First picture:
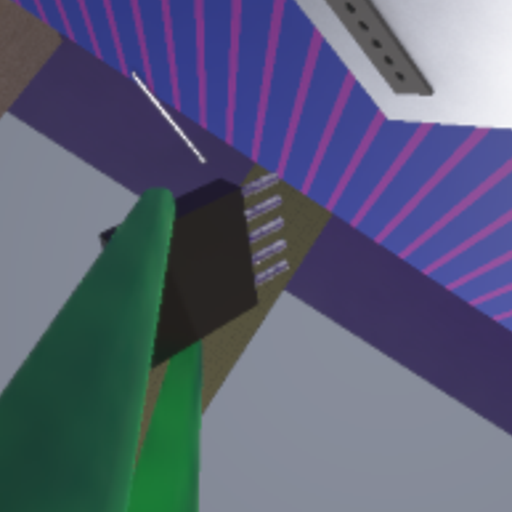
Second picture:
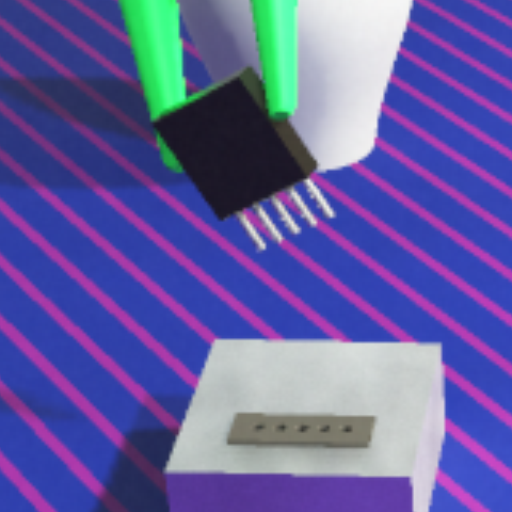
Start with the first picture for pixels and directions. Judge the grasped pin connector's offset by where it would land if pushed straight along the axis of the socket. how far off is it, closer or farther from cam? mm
closer, 4.1 mm

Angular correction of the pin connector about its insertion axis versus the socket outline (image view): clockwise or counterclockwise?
counterclockwise

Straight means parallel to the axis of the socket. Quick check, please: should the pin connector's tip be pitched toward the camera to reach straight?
Yes

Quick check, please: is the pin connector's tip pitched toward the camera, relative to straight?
No

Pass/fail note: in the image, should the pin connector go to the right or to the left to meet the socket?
To the left

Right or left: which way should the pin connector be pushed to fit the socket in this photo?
It should be pushed to the left.

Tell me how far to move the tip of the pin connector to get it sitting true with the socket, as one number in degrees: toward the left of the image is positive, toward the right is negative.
23°

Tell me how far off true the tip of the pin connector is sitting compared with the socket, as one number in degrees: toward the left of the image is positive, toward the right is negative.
-23°
